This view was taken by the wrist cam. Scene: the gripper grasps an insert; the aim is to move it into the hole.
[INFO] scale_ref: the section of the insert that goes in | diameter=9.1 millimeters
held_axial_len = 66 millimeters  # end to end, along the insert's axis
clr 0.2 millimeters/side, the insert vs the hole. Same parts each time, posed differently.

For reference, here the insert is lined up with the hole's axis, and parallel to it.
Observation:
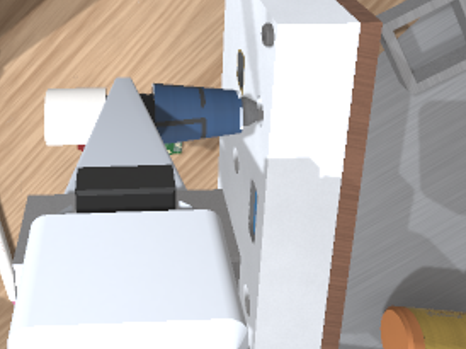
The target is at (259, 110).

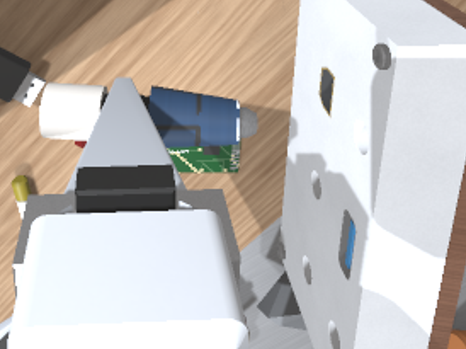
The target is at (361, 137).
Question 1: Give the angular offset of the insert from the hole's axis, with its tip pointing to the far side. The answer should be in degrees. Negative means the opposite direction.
-7
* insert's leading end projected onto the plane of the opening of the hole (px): (347, 120)

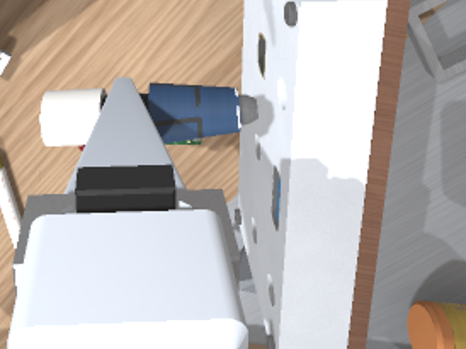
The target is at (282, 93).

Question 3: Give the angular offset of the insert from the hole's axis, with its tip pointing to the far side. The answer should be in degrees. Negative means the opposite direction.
-6
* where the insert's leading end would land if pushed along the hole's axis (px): (283, 107)

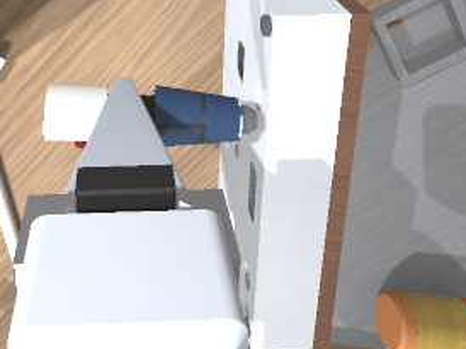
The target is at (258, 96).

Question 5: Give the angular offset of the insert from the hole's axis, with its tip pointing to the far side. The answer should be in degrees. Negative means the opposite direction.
+1
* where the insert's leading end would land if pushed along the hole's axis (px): (268, 119)

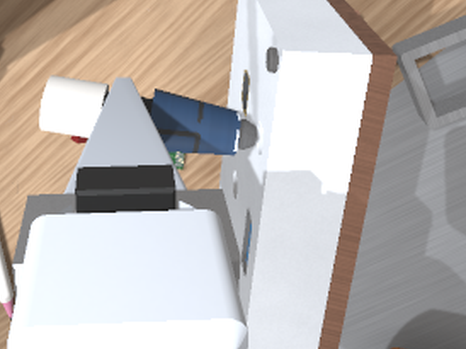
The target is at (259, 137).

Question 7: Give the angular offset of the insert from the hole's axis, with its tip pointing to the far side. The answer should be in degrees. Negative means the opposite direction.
-2
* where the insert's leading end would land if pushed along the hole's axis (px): (256, 136)

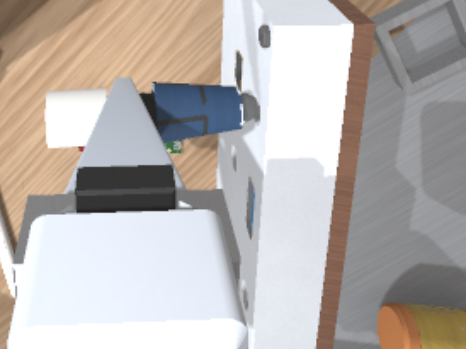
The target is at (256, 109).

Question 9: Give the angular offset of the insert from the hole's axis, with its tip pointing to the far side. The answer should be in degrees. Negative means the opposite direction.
+2
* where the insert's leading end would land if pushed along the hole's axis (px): (259, 106)

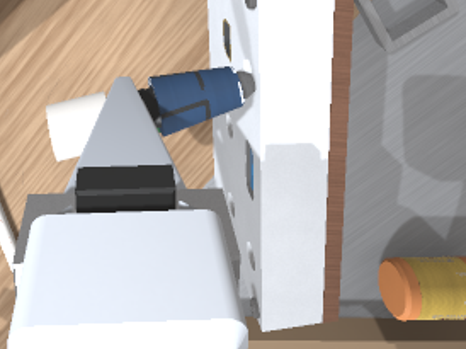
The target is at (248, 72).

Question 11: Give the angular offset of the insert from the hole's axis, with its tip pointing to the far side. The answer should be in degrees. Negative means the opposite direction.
+2
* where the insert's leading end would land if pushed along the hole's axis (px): (253, 81)

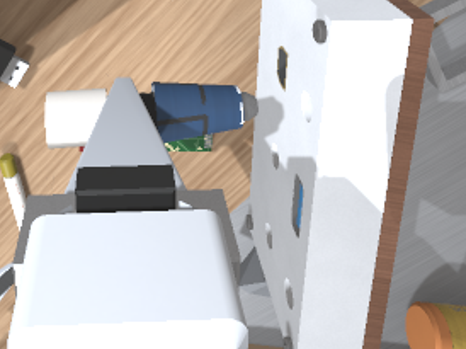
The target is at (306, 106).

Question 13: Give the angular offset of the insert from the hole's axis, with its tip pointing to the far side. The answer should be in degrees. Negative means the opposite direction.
+1
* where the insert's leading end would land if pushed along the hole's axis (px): (307, 104)
